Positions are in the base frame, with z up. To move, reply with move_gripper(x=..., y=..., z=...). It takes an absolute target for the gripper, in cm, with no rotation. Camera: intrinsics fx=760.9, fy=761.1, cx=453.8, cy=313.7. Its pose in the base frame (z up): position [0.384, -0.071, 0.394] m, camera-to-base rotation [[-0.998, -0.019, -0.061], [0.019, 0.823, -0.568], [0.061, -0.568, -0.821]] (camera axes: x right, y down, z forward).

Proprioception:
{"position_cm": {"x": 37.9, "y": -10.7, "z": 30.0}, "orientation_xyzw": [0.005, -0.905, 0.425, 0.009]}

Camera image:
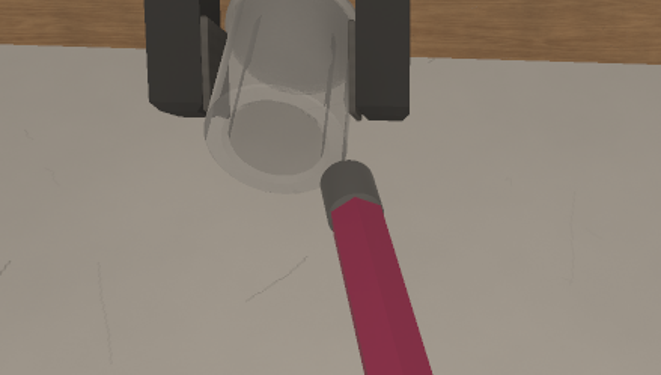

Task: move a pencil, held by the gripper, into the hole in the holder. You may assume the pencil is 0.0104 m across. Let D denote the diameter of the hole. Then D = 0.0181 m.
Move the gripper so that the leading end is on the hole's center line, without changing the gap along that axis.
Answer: move_gripper(x=39.2, y=-10.7, z=30.5)
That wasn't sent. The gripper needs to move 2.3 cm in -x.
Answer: move_gripper(x=35.6, y=-10.7, z=30.0)
